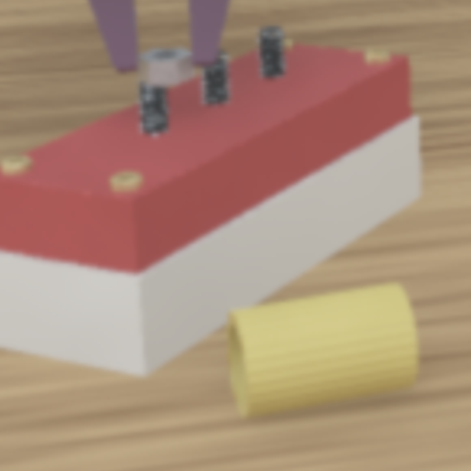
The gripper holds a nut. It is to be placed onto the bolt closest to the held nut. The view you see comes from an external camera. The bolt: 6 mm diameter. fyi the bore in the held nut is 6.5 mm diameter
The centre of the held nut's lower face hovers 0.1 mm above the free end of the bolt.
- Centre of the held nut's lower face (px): [166, 79]
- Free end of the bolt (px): [152, 80]
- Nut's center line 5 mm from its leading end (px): [165, 55]
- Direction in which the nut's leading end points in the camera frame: [0.02, 0.98, 0.18]
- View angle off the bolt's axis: 74°
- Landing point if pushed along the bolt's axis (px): [166, 79]
